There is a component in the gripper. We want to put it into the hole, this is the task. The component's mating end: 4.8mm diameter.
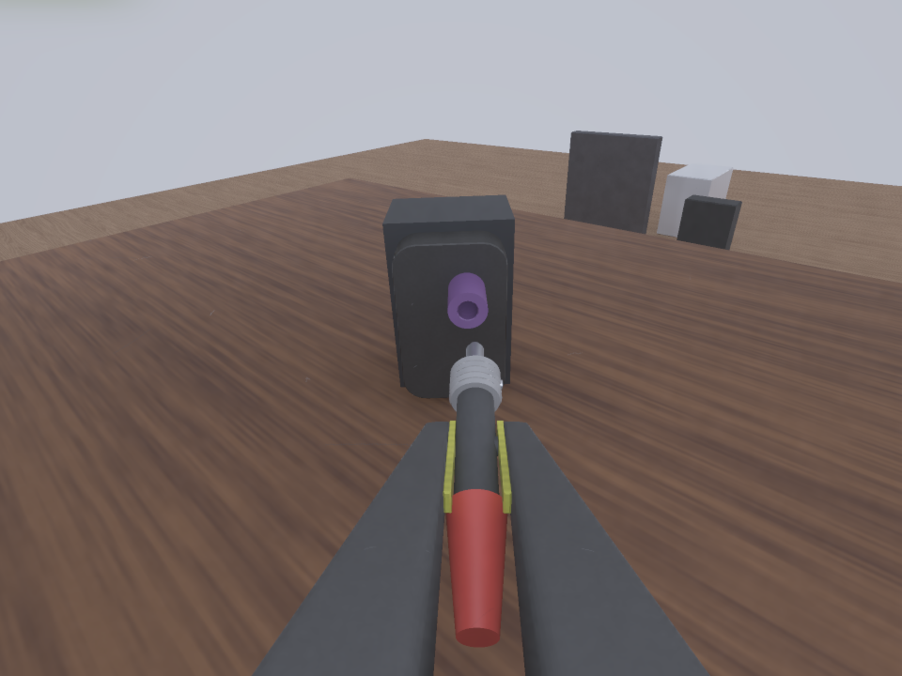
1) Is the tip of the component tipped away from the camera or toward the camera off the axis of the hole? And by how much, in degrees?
Toward, 5°
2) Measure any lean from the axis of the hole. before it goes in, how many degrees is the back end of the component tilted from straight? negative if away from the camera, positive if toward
-5°
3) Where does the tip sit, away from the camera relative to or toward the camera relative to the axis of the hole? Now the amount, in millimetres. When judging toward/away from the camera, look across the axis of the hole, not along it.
Away, 9.5 mm
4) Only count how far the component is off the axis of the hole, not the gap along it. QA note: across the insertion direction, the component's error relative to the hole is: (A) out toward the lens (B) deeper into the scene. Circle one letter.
B
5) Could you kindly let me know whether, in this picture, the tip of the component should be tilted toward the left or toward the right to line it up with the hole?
The tip should be tilted toward the left.
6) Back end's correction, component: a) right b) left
a
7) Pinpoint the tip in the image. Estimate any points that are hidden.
(474, 345)
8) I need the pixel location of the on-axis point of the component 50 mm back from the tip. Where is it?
(476, 503)
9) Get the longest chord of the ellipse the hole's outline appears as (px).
20 px
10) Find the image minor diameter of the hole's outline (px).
18 px
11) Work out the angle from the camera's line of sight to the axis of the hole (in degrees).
27°
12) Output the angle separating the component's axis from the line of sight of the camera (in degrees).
37°
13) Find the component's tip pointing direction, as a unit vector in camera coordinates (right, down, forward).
[0.03, -0.59, 0.81]
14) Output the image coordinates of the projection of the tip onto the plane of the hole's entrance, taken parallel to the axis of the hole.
(474, 340)
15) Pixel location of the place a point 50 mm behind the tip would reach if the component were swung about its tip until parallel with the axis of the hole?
(485, 487)
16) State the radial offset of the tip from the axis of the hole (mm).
9.6 mm
